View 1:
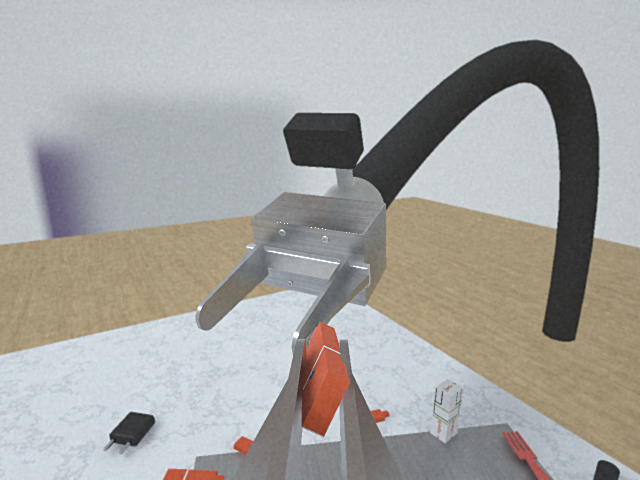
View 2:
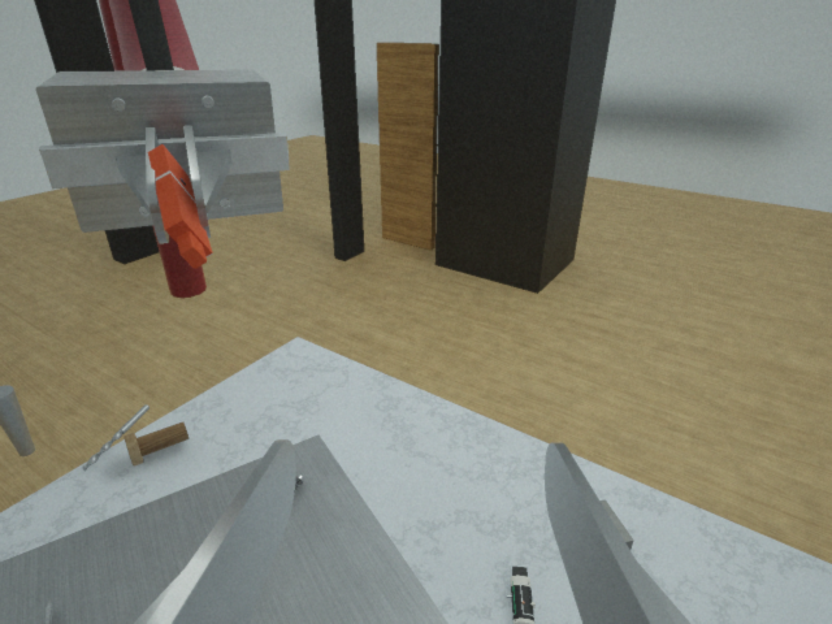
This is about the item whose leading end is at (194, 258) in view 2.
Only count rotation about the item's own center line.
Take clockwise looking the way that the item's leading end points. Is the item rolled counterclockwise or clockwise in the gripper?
clockwise

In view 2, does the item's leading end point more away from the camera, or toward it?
toward

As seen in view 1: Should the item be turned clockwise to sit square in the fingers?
no
